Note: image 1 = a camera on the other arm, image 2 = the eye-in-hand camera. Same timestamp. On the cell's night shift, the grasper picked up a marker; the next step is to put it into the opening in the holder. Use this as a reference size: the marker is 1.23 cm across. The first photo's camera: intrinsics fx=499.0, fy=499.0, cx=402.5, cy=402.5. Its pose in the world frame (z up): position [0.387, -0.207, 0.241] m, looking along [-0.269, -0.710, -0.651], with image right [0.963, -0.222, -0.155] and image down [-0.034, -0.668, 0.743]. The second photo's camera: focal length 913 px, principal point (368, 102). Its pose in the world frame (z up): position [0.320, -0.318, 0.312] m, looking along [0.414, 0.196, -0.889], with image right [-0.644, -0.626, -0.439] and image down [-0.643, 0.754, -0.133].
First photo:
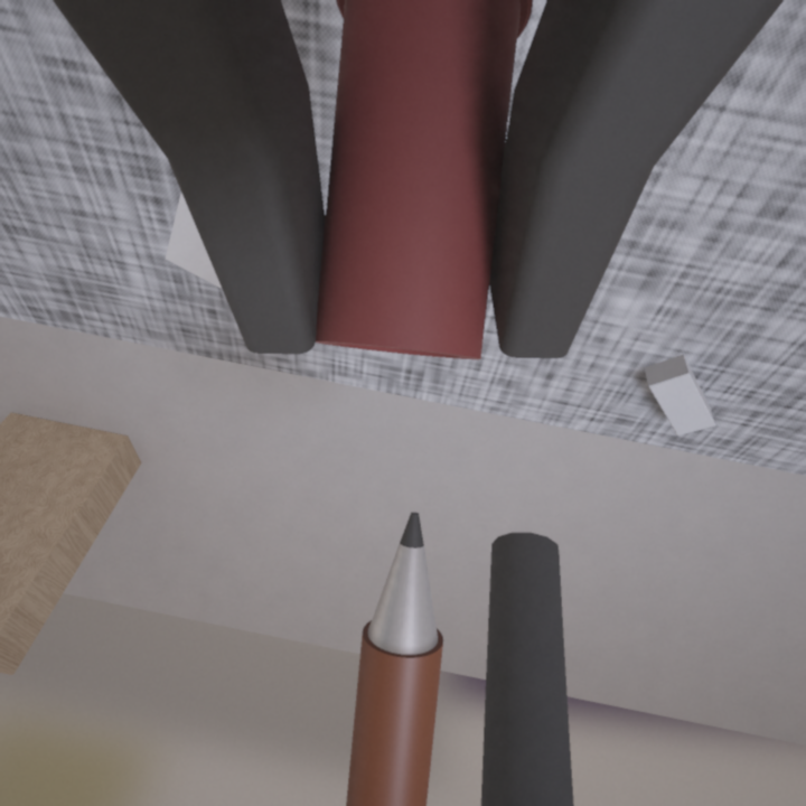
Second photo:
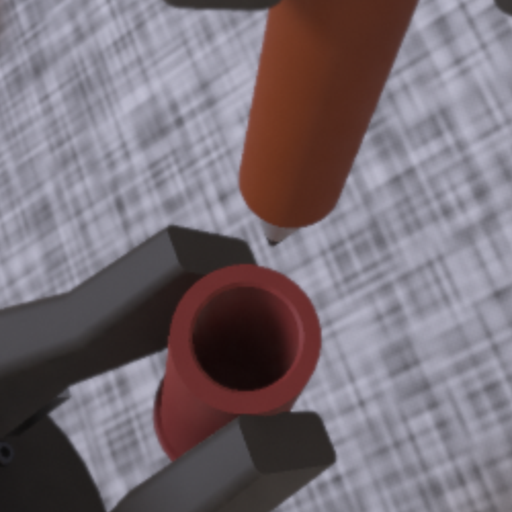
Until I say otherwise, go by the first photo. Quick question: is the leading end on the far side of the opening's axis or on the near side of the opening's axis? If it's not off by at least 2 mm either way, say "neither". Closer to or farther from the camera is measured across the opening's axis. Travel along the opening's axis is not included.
far side
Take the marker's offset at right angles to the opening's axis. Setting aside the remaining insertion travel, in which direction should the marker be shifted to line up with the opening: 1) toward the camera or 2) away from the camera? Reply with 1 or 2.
1
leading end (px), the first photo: (414, 513)
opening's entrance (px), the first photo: (397, 351)
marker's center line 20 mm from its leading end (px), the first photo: (402, 643)
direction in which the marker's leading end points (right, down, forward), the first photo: [0.10, -0.99, -0.05]
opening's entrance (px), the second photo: (247, 336)
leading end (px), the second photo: (272, 242)
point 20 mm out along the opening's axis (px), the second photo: (263, 291)
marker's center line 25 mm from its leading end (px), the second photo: (297, 155)
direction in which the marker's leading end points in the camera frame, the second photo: [-0.20, 0.52, 0.83]
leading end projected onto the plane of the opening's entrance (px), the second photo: (253, 300)
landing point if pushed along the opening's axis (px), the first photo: (431, 355)
